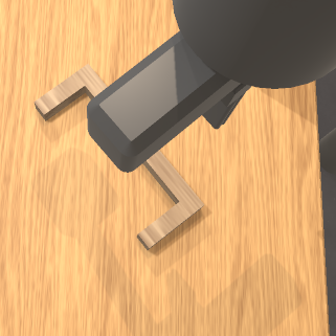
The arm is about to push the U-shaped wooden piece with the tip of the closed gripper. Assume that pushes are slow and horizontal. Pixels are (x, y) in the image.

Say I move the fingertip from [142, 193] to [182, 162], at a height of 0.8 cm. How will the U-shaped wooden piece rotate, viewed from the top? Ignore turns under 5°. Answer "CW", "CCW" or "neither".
CCW
